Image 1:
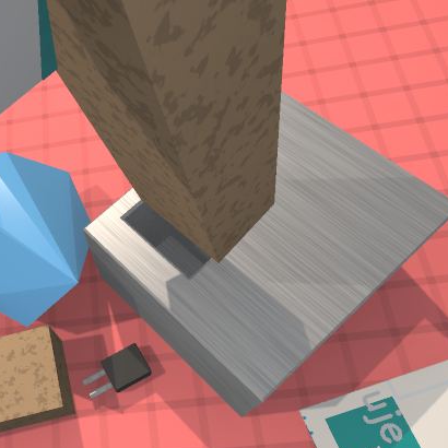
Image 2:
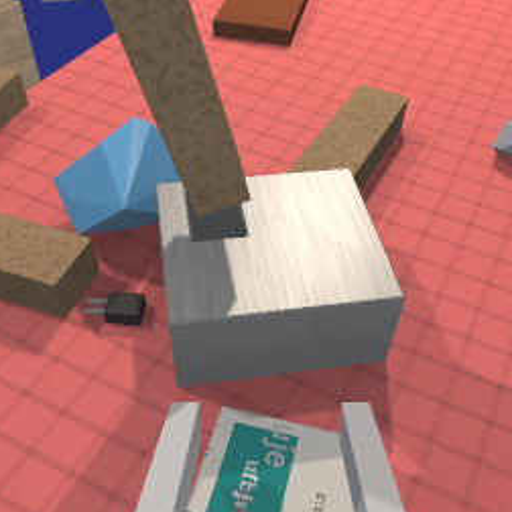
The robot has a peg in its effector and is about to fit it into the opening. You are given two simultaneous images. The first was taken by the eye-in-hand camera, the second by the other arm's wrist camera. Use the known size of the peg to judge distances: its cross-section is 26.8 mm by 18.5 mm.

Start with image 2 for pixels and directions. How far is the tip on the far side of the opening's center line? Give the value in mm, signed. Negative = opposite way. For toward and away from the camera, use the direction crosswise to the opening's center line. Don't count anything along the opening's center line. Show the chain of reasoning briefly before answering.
Image 2: tip at (218, 183), opening at (215, 212)
Image 1: tip at (203, 201), opening at (179, 225)
Let g be the gap along the axis, d the offset away from image 2's camera, and s the offset to the right in image 2
s ≈ 1.4 mm
In image 2 it looks 9.7 mm out along the axis: 0.76 g + 0.65 d = 9.7
In image 1 it looks 5.8 mm across the axis (right is positive): -0.64 d + 0.76 s = 5.8
Solving: g = 19.1 mm, d = -7.4 mm
Answer: -7.4

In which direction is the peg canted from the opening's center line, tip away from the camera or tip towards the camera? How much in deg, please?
1° away

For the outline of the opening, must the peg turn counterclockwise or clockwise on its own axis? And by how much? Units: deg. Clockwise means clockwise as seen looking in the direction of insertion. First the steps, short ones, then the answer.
Across its tip, its midline runs from (192, 191) to (244, 175)
Matched to the opening, that would run from (191, 191) to (244, 175)
So it's rolled about 1° counterclockwise
Answer: 1° clockwise
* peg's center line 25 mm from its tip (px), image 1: (186, 149)
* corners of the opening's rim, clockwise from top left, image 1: (123, 217), (170, 178), (237, 233), (189, 277)
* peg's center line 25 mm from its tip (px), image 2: (194, 120)
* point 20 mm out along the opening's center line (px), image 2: (213, 167)
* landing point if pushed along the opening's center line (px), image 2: (219, 225)
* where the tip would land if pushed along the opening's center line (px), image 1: (199, 239)

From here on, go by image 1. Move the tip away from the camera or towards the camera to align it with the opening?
away
